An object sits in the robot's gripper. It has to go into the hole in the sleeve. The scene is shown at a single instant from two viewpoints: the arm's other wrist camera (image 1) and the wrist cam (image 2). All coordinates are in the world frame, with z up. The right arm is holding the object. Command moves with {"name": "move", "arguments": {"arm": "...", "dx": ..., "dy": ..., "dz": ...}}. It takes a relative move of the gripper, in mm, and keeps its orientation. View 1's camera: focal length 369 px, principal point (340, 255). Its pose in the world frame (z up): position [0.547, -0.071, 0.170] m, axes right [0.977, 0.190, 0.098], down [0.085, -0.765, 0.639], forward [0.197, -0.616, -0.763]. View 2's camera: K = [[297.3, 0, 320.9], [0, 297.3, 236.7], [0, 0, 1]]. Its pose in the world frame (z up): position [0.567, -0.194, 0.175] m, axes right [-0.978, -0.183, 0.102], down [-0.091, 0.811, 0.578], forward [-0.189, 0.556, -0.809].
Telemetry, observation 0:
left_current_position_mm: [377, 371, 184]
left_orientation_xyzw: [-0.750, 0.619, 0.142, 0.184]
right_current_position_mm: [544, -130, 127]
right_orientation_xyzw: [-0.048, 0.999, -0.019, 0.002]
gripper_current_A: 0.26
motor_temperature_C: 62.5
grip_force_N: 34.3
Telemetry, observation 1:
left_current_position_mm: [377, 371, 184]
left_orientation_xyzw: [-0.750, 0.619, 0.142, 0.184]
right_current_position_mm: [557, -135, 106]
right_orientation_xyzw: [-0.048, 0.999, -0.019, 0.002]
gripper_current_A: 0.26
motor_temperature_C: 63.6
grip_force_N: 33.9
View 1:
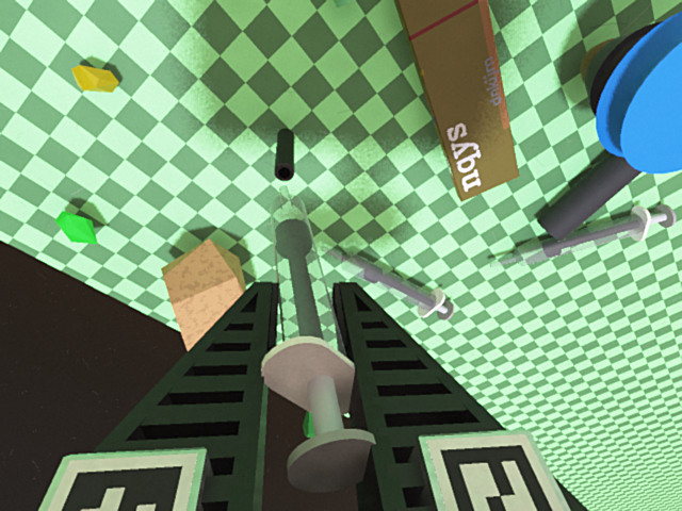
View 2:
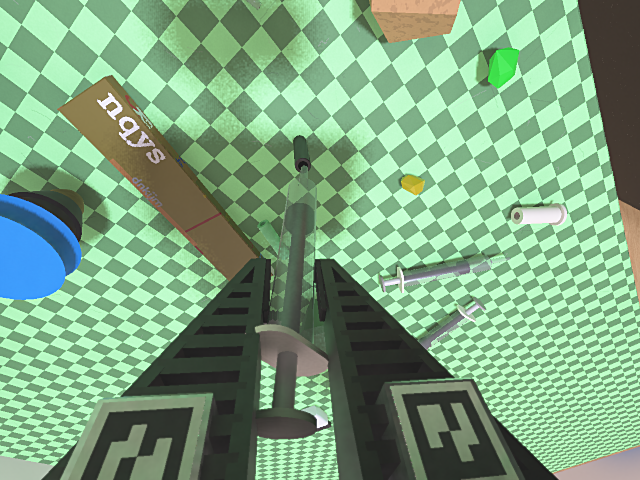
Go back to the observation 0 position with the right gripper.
{"name": "move", "arguments": {"arm": "right", "dx": -13, "dy": 5, "dz": 21}}
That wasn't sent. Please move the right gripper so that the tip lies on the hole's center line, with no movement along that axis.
{"name": "move", "arguments": {"arm": "right", "dx": 0, "dy": 2, "dz": 0}}
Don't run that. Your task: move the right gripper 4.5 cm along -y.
{"name": "move", "arguments": {"arm": "right", "dx": 0, "dy": -45, "dz": 0}}
